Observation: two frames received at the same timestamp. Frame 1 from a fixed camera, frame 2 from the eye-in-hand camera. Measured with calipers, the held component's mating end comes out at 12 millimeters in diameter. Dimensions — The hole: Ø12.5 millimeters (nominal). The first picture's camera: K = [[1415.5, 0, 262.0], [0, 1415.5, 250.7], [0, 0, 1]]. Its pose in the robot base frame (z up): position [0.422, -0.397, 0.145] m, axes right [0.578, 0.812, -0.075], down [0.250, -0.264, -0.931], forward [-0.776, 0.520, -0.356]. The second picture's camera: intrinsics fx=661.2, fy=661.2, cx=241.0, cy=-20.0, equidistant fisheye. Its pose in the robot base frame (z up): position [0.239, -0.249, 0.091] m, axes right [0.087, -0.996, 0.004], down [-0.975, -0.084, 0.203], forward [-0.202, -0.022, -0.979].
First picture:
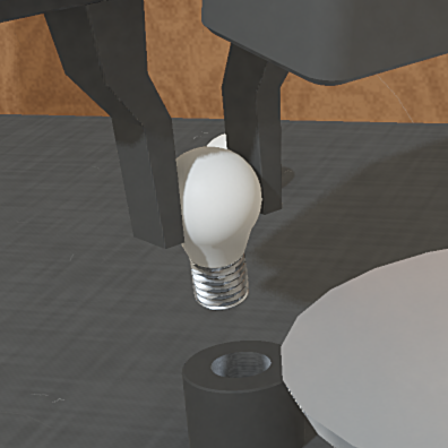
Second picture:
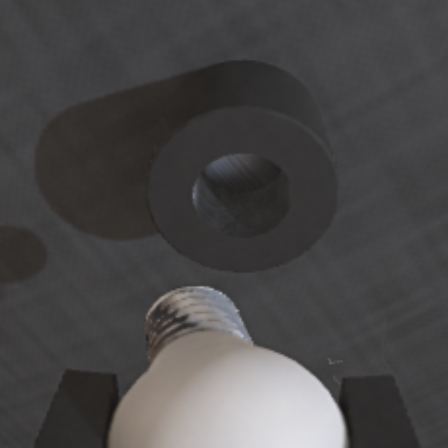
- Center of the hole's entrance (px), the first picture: (240, 364)
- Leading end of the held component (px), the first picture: (222, 294)
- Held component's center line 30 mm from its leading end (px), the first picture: (207, 179)
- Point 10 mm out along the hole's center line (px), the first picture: (236, 320)
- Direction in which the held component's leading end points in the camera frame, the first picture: [0.08, 0.79, 0.60]
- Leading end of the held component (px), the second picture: (192, 324)
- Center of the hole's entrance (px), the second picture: (242, 197)
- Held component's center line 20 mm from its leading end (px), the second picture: (218, 420)
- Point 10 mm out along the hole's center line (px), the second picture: (243, 241)
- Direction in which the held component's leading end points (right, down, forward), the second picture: [-0.19, 0.01, 0.98]
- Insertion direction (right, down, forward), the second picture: [0.00, -0.20, 0.98]
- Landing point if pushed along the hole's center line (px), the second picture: (196, 274)
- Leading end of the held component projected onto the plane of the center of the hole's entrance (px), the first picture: (226, 338)

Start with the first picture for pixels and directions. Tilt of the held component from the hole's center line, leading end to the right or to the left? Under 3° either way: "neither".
neither

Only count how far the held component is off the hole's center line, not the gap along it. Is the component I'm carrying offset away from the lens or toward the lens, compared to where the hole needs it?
It's offset away from the lens.

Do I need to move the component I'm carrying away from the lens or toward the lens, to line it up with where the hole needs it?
I need to move it toward the lens.

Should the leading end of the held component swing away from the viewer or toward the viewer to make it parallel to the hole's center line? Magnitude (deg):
Toward, 16°

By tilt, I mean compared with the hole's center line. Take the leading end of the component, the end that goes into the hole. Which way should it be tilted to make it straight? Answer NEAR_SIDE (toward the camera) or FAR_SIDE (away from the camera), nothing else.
NEAR_SIDE

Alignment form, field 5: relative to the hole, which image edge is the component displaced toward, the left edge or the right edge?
Left edge

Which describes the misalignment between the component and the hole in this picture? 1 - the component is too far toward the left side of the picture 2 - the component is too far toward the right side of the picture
1
